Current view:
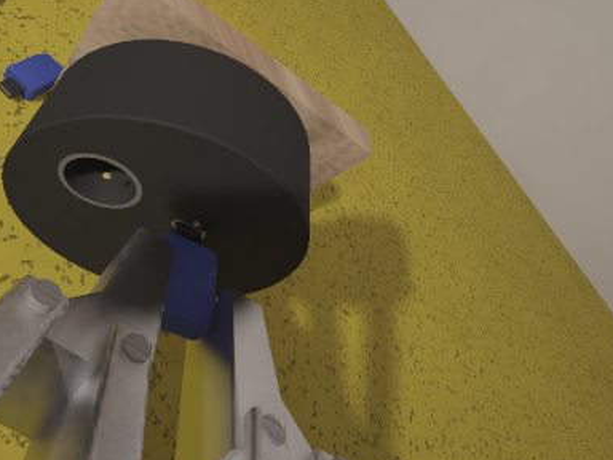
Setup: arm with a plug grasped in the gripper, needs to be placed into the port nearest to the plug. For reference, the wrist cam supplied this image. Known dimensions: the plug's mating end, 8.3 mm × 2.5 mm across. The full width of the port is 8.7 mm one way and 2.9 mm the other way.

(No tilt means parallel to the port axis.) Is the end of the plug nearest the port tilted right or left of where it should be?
left
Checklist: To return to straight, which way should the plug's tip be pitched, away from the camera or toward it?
The tip should be pitched 13° toward the camera.
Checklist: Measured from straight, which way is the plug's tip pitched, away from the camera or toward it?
The tip is pitched 13° away from the camera.
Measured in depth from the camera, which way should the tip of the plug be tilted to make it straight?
Toward the camera
